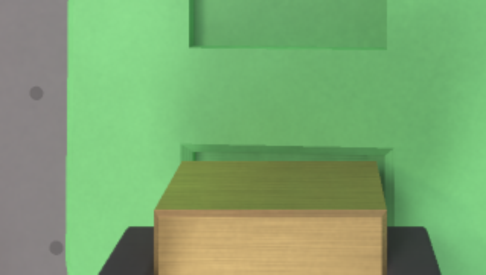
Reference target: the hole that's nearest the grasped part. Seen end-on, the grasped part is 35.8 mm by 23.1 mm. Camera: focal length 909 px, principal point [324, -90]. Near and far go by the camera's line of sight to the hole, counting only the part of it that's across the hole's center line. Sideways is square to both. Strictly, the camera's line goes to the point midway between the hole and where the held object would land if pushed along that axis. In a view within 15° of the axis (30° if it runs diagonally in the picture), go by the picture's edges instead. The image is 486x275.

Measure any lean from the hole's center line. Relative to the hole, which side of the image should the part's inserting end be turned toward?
Right
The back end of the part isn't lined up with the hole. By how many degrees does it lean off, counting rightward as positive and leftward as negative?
+5°
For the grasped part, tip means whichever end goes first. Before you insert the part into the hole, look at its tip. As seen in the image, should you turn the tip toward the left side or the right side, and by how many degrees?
The right side, 5 degrees
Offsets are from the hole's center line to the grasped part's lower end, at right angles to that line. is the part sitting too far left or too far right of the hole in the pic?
too far left
